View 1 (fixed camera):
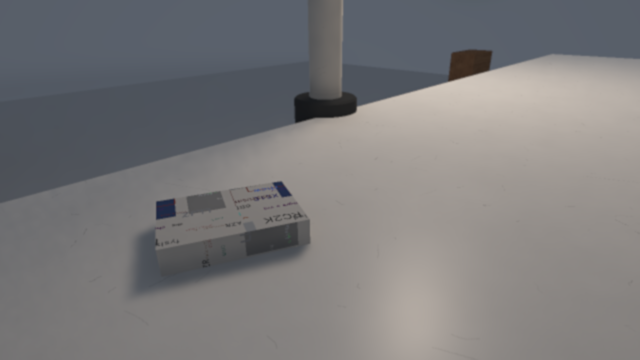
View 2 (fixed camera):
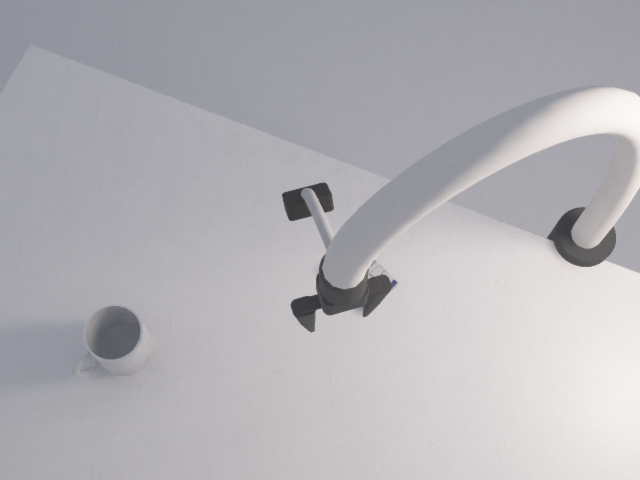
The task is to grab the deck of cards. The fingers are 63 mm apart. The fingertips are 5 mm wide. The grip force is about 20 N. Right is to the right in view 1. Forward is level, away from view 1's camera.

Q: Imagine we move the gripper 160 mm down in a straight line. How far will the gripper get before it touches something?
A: All the way
